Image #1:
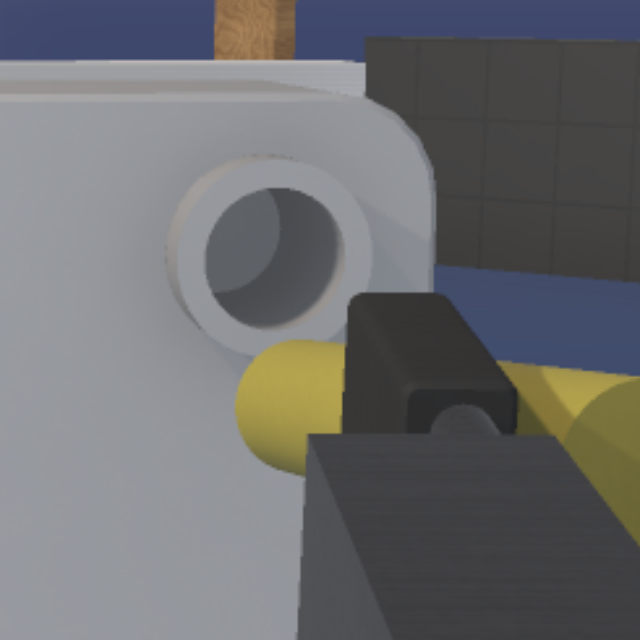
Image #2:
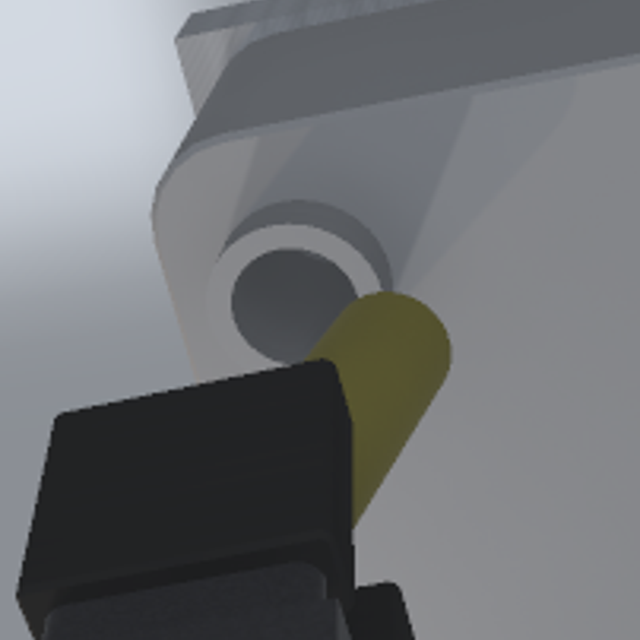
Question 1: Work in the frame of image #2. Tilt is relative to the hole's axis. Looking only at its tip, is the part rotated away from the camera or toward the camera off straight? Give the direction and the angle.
Away from the camera, 3°

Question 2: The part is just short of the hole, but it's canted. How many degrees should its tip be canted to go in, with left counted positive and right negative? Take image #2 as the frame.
+9°

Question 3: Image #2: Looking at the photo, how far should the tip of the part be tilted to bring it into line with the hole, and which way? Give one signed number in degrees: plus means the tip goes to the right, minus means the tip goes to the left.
-9°

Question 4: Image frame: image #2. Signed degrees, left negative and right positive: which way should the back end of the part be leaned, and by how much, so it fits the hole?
+9°

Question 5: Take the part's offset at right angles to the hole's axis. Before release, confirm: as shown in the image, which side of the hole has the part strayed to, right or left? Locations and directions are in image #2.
Right

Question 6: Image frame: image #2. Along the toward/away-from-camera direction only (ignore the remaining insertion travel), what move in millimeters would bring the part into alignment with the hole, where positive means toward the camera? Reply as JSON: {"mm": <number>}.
{"mm": -5.9}

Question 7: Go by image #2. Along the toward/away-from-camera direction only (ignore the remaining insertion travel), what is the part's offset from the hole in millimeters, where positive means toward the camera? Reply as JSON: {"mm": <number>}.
{"mm": 5.9}

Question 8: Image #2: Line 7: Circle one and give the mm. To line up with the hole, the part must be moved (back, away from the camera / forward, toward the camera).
Back, away from the camera, 5.9 mm
